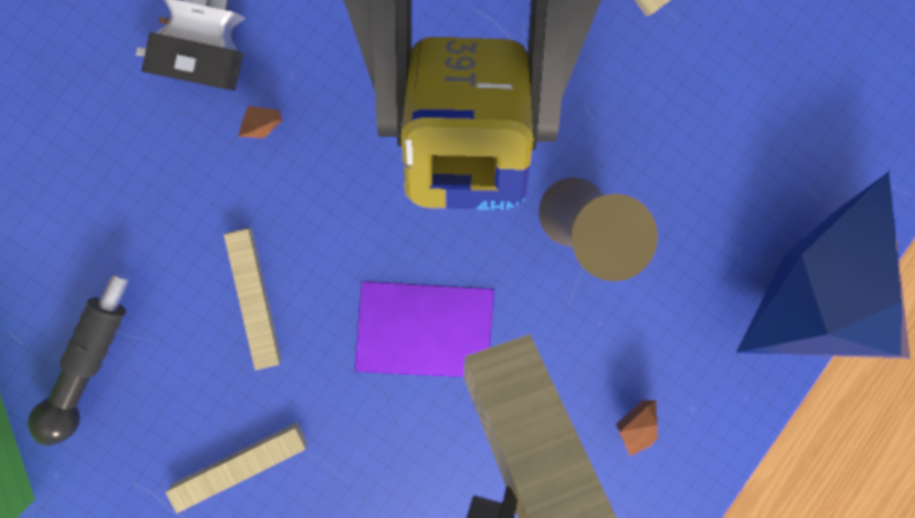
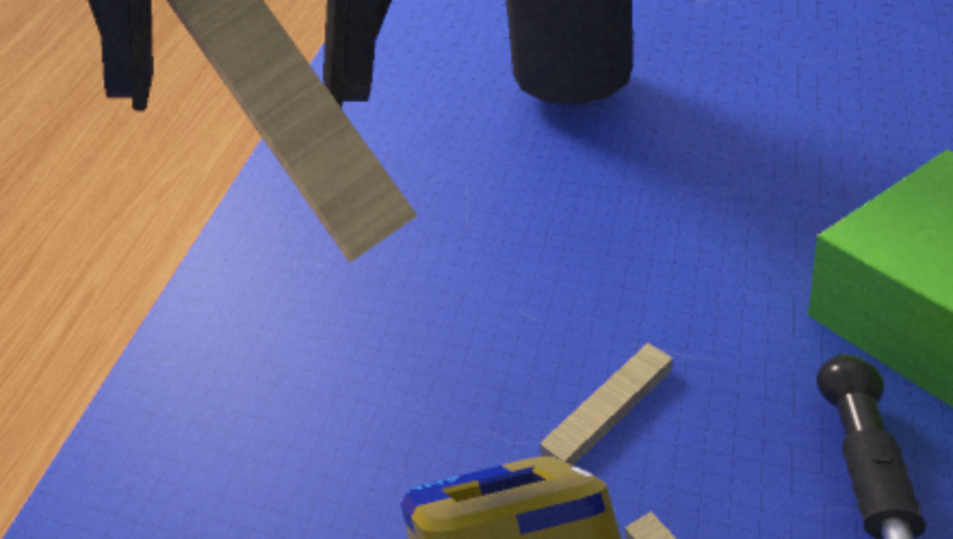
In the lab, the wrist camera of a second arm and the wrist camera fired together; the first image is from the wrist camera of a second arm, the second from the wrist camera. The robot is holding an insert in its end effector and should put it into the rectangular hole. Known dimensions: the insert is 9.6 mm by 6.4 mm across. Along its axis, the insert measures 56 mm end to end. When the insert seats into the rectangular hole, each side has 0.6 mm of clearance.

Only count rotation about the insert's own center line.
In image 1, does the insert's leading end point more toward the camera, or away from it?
Away
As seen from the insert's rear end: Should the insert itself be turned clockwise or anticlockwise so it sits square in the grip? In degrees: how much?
0 deg
